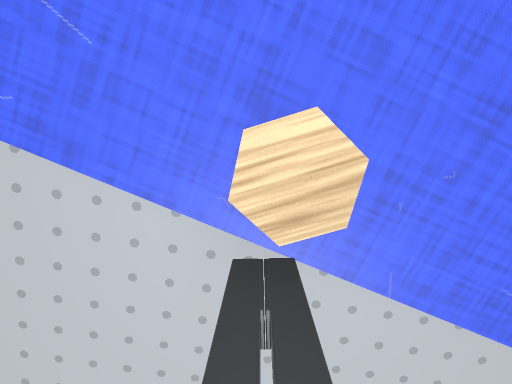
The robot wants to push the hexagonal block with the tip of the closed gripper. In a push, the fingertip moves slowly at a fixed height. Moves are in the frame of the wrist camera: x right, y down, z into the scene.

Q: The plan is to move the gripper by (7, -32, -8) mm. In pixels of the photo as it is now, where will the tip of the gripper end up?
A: (286, 183)

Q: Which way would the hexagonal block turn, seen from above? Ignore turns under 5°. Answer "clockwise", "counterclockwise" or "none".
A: none

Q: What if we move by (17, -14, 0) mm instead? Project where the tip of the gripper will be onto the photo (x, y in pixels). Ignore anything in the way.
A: (312, 235)
